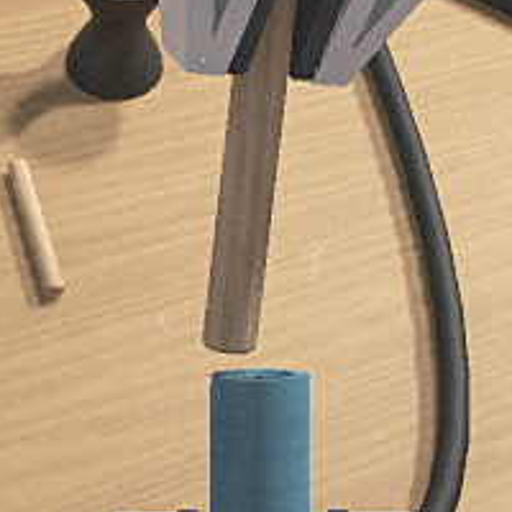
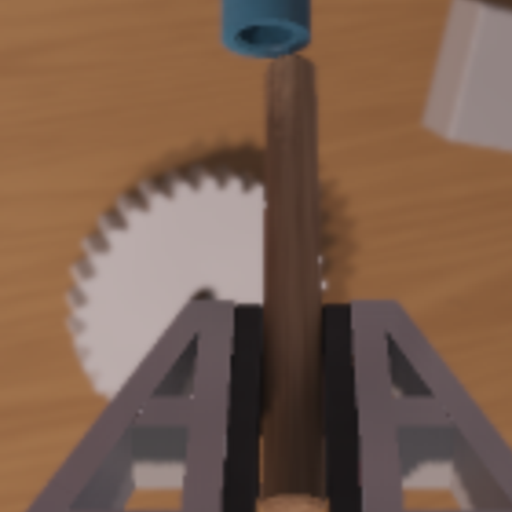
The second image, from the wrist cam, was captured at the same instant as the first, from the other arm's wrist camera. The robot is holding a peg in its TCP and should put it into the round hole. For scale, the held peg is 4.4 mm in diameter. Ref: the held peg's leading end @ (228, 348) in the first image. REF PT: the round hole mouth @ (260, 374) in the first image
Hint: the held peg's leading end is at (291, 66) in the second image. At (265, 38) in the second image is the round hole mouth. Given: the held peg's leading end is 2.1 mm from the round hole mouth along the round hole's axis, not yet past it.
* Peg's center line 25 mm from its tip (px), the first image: (265, 34)
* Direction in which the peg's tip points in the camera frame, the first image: [-0.12, 0.99, 0.06]
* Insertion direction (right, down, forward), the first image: [0.00, 1.00, -0.08]
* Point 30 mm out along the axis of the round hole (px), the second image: (263, 413)
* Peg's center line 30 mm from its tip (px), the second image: (292, 425)
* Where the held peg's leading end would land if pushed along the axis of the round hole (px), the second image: (291, 45)
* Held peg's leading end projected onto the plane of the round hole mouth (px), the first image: (228, 374)

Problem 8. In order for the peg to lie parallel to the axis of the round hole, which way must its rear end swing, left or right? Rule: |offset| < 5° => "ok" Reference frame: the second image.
ok

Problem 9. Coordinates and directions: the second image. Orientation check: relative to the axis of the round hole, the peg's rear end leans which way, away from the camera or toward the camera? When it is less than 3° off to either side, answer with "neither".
Toward

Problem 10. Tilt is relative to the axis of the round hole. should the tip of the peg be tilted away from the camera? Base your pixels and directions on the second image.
no

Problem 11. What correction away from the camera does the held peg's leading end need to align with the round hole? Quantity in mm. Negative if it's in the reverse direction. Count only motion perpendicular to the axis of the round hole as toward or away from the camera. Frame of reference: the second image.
-1.2
